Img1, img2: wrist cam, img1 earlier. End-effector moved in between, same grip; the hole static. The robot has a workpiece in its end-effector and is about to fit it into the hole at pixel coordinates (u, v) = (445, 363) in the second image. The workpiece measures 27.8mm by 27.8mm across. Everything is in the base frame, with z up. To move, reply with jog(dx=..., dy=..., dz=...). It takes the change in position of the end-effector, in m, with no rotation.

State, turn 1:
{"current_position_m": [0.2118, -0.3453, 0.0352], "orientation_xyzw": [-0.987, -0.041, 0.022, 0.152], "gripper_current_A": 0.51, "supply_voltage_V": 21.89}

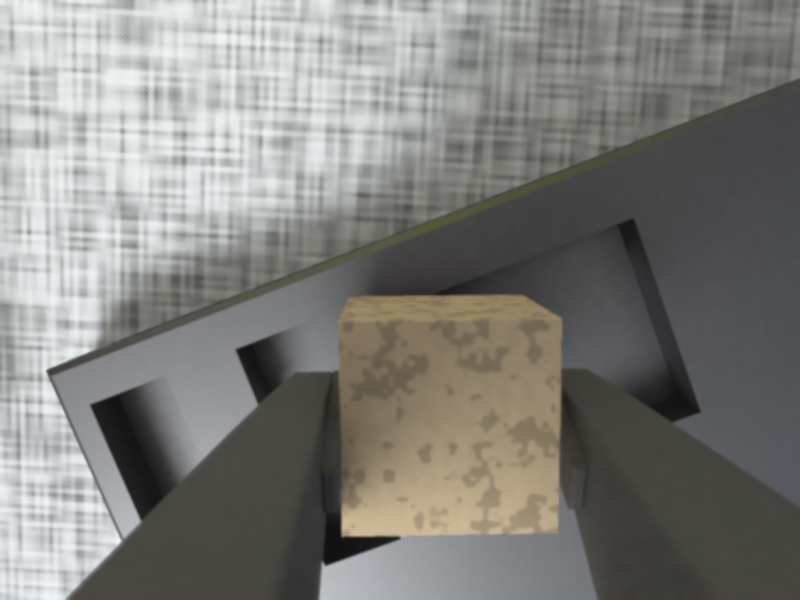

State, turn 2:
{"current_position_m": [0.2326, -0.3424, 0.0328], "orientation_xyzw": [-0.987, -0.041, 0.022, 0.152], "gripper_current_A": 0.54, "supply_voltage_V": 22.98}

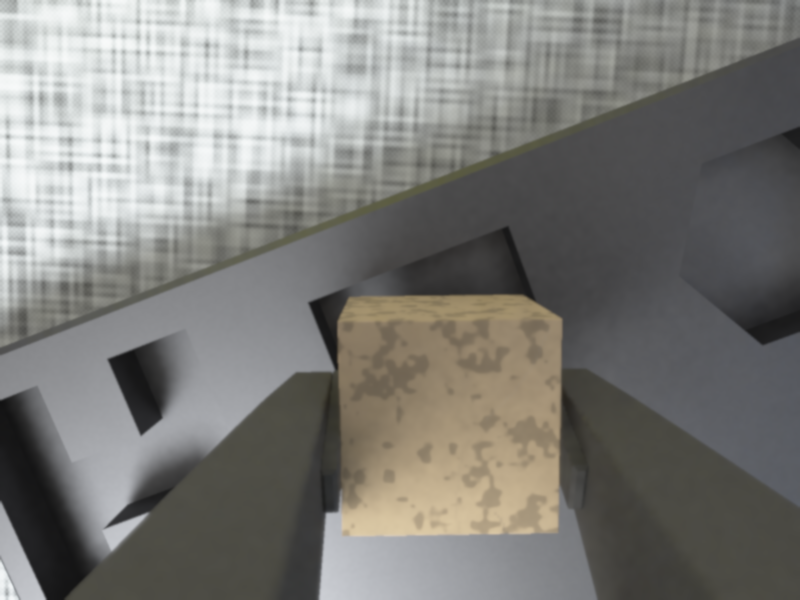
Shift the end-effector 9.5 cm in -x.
jog(dx=-0.0950, dy=0.0000, dz=0.0000)
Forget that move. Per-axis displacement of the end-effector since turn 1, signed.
[0.0208, 0.0029, -0.0024]
